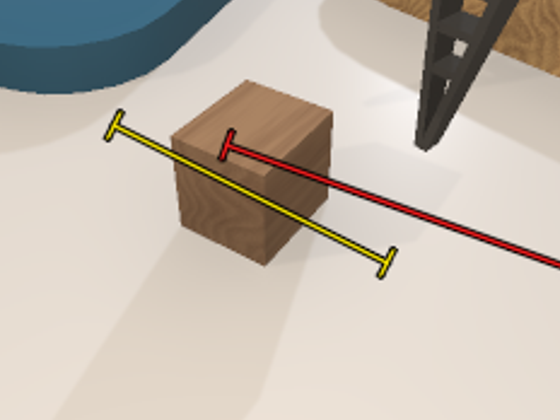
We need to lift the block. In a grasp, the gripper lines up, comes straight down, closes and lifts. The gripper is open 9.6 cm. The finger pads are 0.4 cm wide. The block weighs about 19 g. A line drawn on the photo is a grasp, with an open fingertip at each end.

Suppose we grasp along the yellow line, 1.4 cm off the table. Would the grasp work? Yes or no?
Yes
